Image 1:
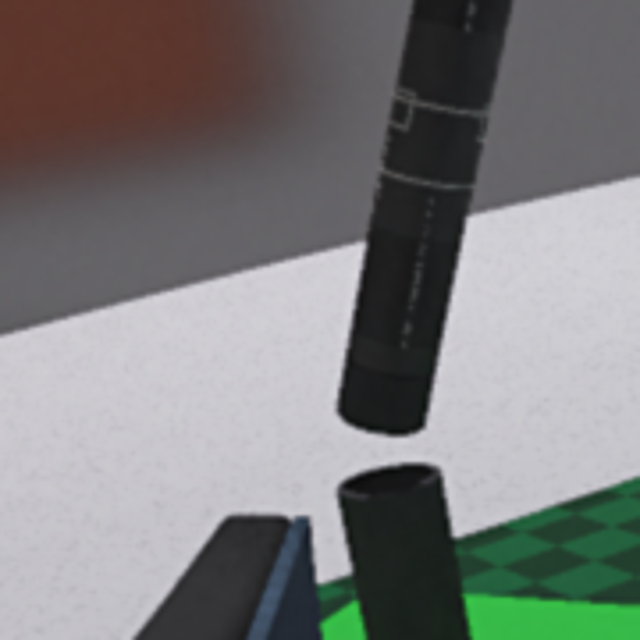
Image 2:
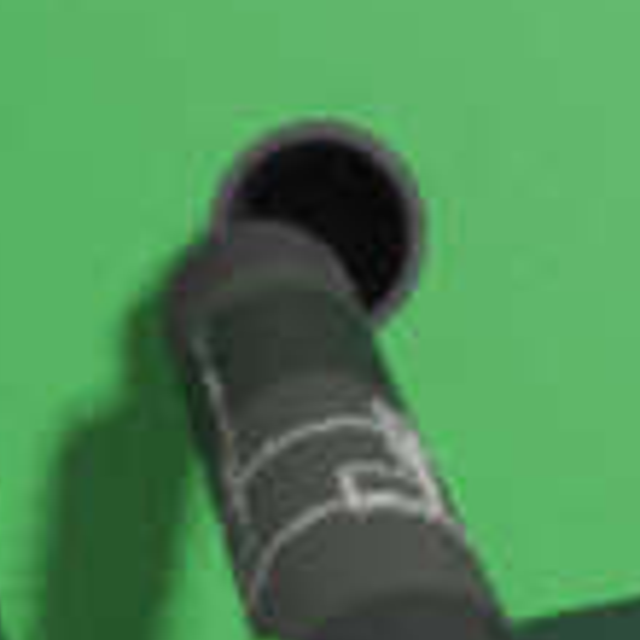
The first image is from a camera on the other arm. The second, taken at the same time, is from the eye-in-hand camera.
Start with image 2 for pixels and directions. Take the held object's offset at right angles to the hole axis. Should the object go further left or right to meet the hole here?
right
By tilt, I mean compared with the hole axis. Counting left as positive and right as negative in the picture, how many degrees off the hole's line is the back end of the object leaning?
-11°
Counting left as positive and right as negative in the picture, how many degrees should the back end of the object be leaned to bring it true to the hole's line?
11°
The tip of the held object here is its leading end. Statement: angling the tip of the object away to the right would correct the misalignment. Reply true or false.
true
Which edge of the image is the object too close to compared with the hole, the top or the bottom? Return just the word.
bottom
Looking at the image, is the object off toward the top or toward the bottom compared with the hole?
It's off toward the bottom of the image.
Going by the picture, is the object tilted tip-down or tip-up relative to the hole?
tip-up
